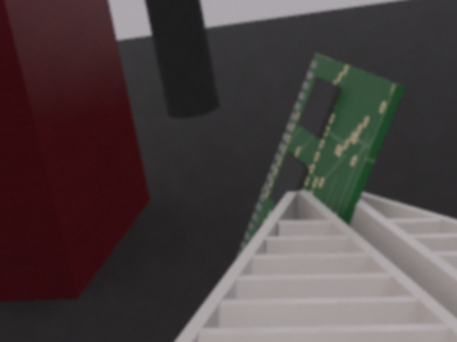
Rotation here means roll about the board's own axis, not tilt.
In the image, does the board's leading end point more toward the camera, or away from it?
Away
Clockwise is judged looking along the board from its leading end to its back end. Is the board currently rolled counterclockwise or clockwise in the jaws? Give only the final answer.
Counterclockwise
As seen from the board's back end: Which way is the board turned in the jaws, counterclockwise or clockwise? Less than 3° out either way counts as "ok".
Clockwise
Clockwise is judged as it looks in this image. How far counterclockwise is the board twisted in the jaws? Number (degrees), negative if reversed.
-19
